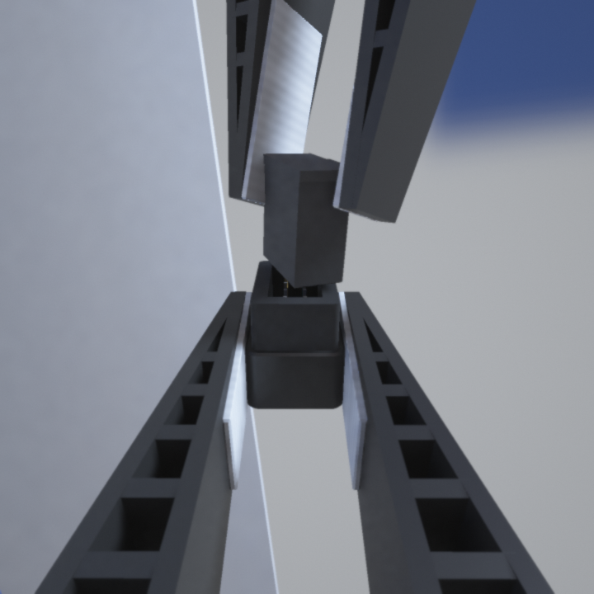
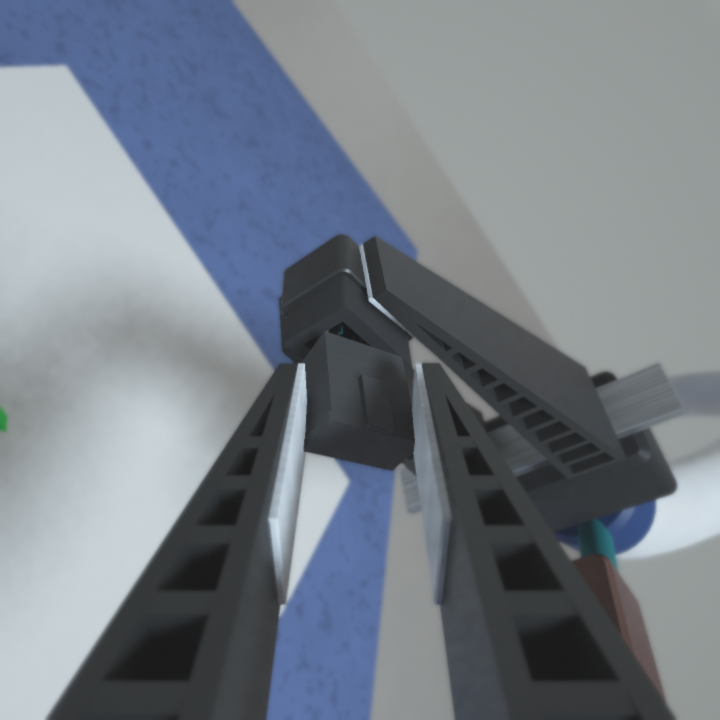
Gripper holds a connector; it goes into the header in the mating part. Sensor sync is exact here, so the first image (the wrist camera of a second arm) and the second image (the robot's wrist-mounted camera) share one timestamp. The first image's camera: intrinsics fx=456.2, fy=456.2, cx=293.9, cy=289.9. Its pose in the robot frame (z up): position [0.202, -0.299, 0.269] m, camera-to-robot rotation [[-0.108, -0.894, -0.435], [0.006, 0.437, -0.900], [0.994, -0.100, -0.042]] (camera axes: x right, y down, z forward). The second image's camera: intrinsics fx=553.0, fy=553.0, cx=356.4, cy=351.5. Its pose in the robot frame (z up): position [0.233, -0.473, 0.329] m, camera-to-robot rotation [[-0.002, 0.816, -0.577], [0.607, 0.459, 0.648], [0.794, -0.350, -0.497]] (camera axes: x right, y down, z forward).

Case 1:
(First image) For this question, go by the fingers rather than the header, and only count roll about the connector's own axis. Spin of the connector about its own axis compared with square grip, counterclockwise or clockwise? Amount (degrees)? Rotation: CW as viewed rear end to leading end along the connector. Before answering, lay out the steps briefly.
Across its leading end, its midline runs from (277, 271) to (322, 266)
Square in the fingers, that would run from (285, 275) to (314, 262)
So it's rolled about 31° clockwise
Answer: Clockwise, 31 deg

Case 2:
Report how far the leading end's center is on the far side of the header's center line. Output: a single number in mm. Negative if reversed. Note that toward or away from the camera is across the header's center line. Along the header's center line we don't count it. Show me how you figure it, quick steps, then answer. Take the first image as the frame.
The first image: leading end at (300, 268), header at (295, 279)
The second image: leading end at (351, 358), header at (351, 356)
Let g be the gap along the axis, d the offset away from the first image's camera, and s the offset to the right in the first image
s ≈ 1.1 mm
In the first image it looks 2.4 mm out along the axis: 0.94 g + 0.35 d = 2.4
In the second image it looks 0.4 mm out along the axis: 0.75 g - 0.54 d - 0.39 s = 0.4
Solving: g = 2.1 mm, d = 1.3 mm
Answer: 1.3

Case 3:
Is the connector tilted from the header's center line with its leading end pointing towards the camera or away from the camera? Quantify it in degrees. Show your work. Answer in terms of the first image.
Leading end at (300, 268)
20 mm back along its center line: (305, 177)
If it were straight, that would be at (300, 177)
The difference has a component of 0.5 px towards the camera
At about 0.71 px/mm, that's 0.5 / 0.71 = 0.7 mm
Its rear end leans asin(0.7 / 20) = 2° that way, so its leading end points away from the camera
Answer: Away, 2 deg

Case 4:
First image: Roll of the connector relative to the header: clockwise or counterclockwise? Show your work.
Across its leading end, its midline runs from (277, 271) to (322, 266)
Matched to the header, that would run from (275, 267) to (324, 269)
So it's rolled about 22° counterclockwise
Answer: Counterclockwise

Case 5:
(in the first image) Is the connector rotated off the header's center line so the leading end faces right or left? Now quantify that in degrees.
Left, 3 deg
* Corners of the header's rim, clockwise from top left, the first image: (272, 265), (318, 265), (322, 297), (267, 297)
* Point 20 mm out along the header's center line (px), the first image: (295, 188)
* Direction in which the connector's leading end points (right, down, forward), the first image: [-0.04, 0.91, 0.41]
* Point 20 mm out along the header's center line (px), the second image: (354, 429)
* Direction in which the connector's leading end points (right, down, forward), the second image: [-0.10, -0.74, 0.66]
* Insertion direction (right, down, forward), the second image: [-0.04, -0.74, 0.67]
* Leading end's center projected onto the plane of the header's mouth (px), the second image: (351, 351)
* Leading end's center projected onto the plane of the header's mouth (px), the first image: (300, 277)
